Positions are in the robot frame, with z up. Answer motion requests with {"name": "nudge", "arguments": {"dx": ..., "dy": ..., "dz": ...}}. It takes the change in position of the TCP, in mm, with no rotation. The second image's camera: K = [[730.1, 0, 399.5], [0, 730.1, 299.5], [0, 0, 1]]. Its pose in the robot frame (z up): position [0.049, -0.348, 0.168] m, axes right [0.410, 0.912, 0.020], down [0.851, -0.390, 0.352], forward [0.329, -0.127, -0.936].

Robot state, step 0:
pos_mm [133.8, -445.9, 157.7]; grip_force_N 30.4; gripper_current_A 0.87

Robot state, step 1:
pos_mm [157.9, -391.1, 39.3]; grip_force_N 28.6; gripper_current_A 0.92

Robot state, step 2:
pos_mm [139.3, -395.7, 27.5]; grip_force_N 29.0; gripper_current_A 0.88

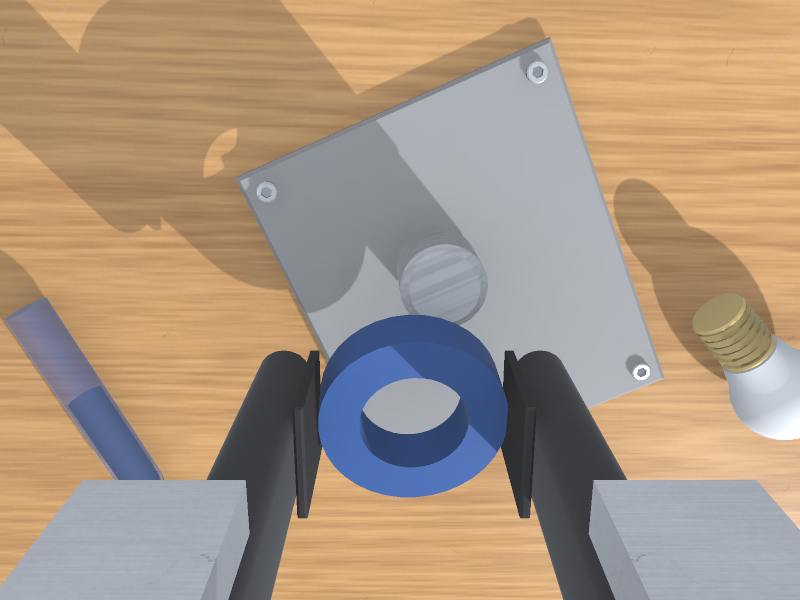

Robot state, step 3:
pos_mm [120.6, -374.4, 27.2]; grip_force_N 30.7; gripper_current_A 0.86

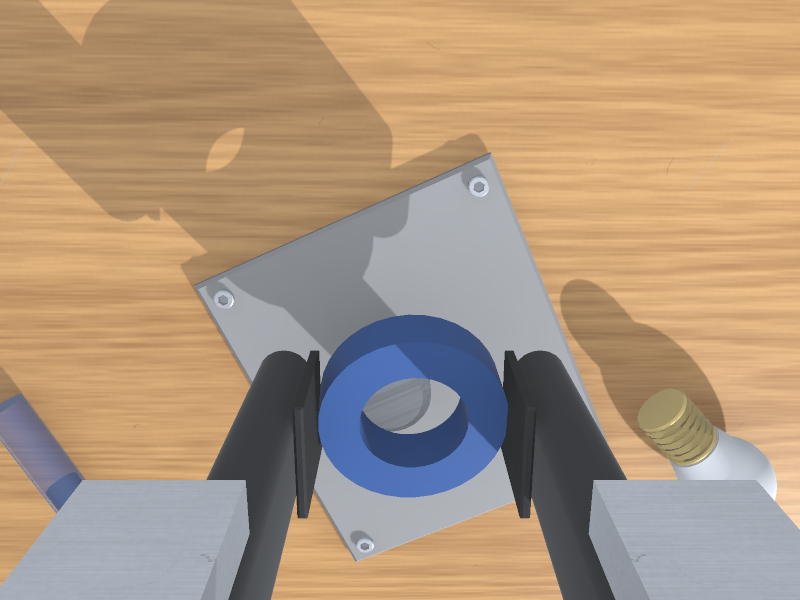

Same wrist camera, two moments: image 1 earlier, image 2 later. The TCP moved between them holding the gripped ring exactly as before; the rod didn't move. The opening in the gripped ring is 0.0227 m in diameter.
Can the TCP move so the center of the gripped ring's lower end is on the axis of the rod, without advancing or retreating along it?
{"name": "nudge", "arguments": {"dx": 0.8, "dy": -5.4, "dz": 0.0}}
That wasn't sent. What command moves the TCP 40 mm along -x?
{"name": "nudge", "arguments": {"dx": -40.0, "dy": 0.0, "dz": 0.0}}
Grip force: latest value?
30.7 N
